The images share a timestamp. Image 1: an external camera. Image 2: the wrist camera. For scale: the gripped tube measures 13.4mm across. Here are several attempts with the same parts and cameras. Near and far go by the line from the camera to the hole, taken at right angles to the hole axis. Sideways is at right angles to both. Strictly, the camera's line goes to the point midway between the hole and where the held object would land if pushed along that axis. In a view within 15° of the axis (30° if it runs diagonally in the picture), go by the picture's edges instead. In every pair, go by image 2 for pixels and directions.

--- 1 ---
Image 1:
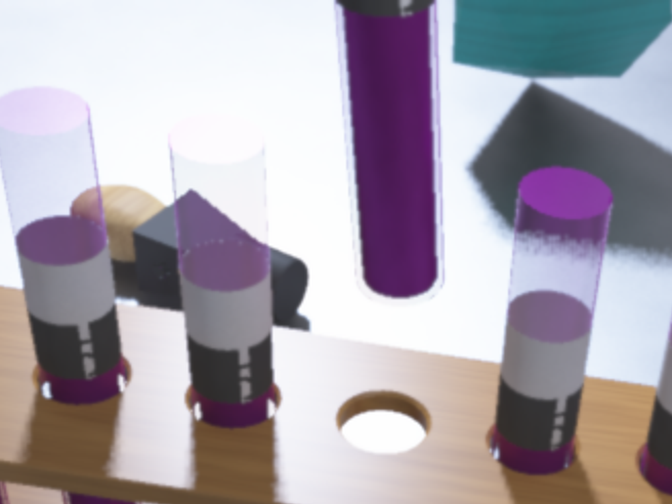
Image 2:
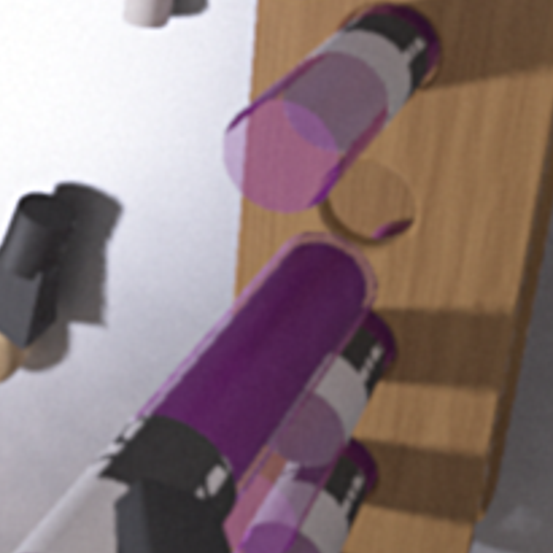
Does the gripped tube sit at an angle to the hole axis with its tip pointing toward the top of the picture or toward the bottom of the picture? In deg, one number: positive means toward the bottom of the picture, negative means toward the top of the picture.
-5
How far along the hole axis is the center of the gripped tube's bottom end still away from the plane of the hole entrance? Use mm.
28.9 mm

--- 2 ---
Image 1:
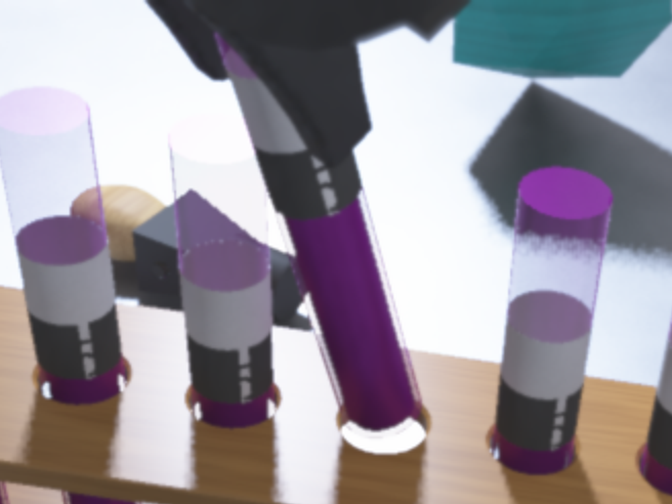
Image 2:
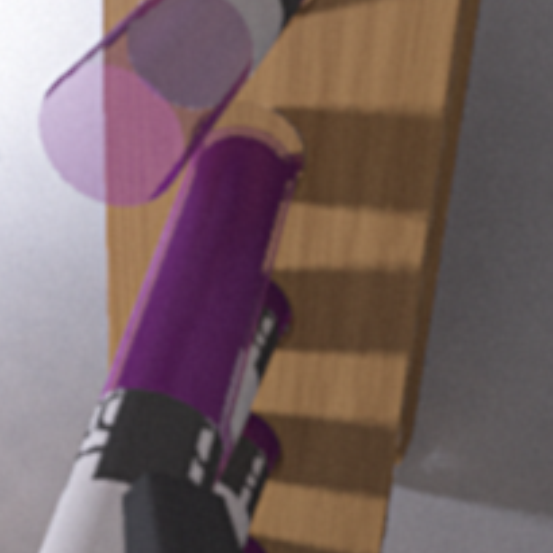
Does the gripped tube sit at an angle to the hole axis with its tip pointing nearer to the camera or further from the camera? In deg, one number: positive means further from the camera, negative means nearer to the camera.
-11
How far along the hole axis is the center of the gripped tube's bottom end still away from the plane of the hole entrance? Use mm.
1.6 mm

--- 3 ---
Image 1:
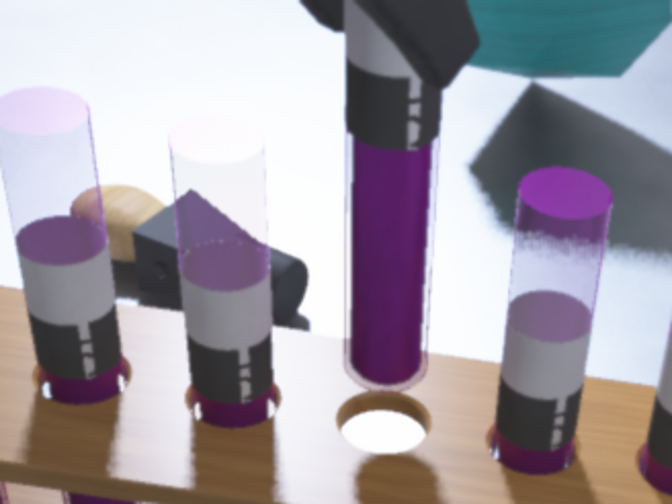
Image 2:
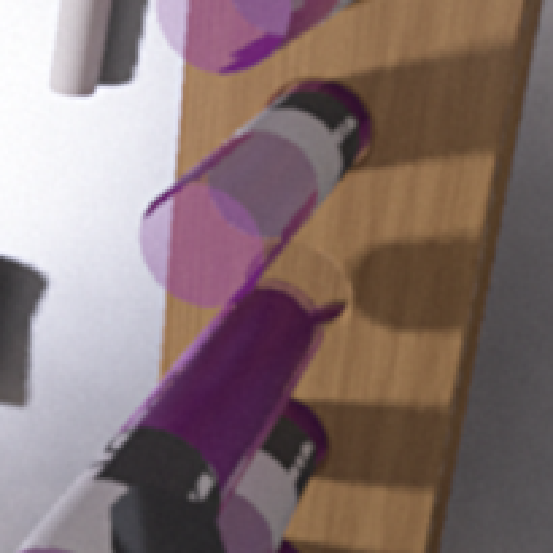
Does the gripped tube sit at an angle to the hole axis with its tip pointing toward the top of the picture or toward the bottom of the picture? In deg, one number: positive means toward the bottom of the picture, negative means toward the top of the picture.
0
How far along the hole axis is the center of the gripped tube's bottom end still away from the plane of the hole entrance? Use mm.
10.7 mm

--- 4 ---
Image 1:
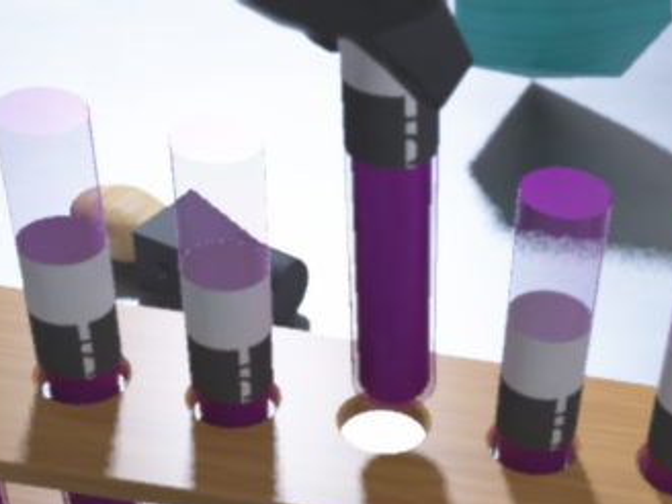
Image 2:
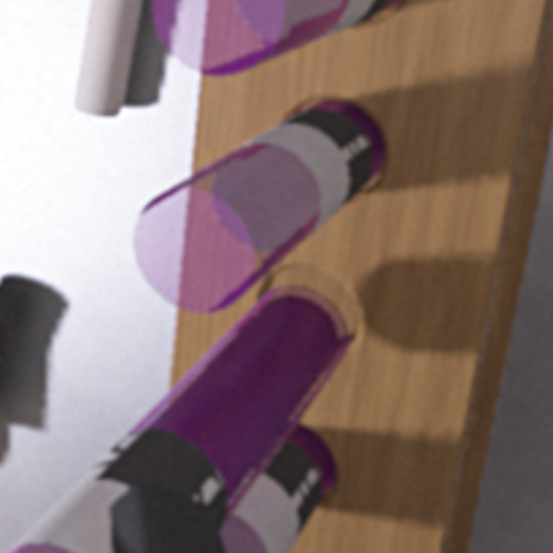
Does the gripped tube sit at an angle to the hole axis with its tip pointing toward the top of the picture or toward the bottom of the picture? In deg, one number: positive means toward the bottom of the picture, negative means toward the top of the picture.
-2
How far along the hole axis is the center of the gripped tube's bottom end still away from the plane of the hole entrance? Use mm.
8.8 mm

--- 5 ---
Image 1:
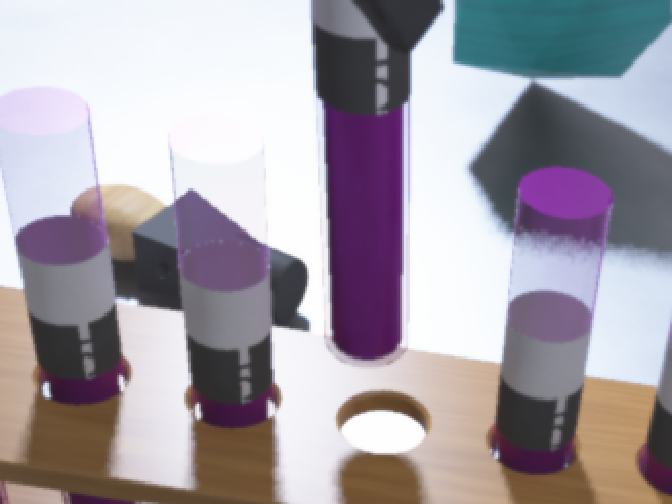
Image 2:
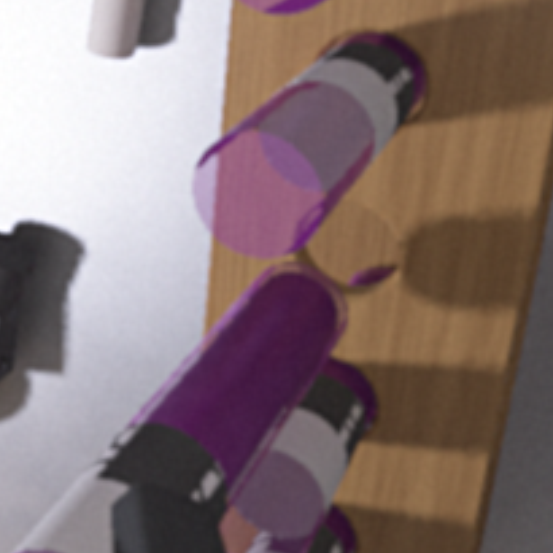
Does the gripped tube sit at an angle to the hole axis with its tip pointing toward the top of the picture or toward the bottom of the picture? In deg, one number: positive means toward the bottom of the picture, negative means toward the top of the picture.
-2
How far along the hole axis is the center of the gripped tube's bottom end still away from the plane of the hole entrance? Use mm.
12.9 mm
